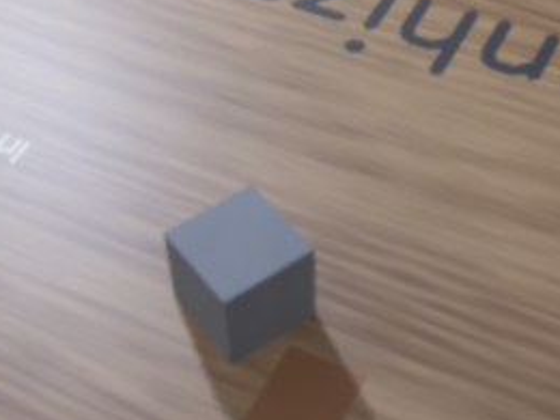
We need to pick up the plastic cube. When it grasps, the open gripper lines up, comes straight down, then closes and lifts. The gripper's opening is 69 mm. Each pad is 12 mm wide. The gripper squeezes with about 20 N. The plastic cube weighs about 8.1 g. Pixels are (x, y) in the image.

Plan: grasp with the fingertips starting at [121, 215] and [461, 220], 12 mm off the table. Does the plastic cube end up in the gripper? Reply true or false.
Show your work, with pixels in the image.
Way in: clear.
The fingers overlap it by 8 mm from their tips.
They meet a corner or a slope.
That's too steep for friction to hold.
Answer: false
